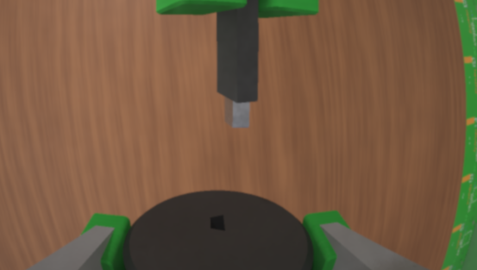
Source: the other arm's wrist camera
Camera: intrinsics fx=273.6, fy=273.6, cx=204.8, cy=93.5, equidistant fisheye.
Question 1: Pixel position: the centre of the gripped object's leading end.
[235, 123]

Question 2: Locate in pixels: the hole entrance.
[217, 222]

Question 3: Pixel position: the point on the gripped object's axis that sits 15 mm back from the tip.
[236, 46]

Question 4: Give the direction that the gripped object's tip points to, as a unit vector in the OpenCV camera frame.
[0.01, 0.98, 0.21]

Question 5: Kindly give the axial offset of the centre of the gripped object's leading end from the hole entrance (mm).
28

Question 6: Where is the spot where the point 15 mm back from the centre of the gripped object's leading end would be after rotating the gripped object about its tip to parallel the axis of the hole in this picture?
[237, 46]

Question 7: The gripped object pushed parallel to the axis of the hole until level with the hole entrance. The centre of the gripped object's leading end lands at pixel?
[230, 234]

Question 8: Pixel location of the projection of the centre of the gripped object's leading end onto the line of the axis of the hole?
[219, 117]

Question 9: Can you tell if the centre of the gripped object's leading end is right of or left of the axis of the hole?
right

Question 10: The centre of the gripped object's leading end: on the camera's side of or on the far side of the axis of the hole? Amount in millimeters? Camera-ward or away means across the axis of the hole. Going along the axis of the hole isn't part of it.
5 mm to the camera's side

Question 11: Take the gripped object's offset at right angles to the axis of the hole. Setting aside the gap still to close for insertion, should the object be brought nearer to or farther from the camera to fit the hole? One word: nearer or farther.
farther

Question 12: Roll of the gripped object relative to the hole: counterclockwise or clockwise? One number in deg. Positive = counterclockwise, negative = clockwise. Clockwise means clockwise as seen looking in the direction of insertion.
17

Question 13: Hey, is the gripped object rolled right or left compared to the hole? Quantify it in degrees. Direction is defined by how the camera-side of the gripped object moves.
17 degrees right

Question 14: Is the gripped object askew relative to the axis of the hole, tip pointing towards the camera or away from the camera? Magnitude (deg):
0 degrees

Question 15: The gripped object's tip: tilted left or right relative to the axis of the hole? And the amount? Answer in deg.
1 degree right
